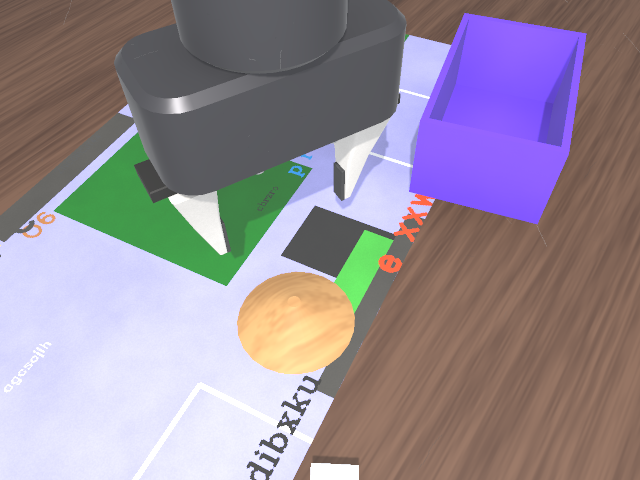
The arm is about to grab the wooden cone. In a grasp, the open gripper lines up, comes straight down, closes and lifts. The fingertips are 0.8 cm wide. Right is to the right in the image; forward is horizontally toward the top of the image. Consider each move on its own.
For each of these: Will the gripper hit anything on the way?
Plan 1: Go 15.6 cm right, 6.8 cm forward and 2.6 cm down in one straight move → Yes
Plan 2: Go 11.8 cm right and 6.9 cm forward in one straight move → Yes
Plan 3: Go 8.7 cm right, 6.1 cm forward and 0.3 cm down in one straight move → Yes
